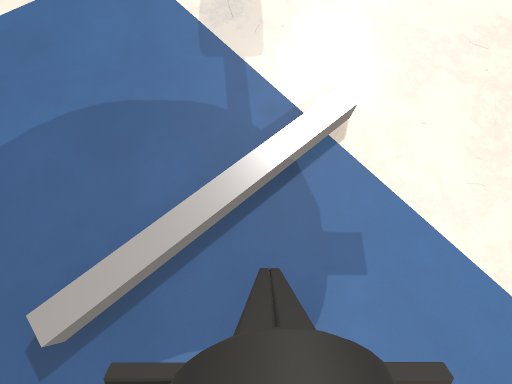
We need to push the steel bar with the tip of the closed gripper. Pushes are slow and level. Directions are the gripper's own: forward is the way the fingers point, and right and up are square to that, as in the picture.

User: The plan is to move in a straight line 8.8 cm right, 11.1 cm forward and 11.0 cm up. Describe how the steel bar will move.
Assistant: It slides along with almost no turn.

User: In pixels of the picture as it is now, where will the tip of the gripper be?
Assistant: (381, 59)

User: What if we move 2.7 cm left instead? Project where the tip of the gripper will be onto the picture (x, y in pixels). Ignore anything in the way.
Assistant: (219, 273)
